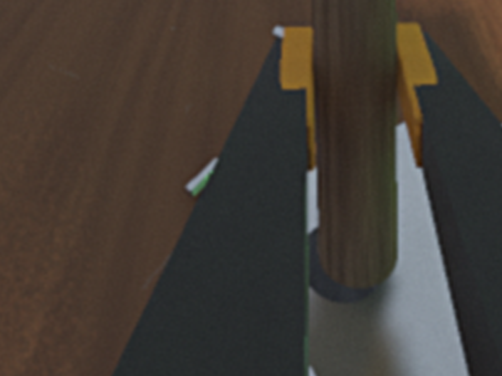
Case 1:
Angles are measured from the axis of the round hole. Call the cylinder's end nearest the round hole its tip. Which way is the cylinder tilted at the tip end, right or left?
Right
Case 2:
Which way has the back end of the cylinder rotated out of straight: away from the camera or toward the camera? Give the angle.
Away from the camera, 6°
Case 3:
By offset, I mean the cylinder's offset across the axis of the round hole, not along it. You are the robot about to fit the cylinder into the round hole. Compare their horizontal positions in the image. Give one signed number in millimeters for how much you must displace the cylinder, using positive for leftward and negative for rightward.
+2.9 mm
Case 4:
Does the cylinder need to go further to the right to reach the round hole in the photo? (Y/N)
N
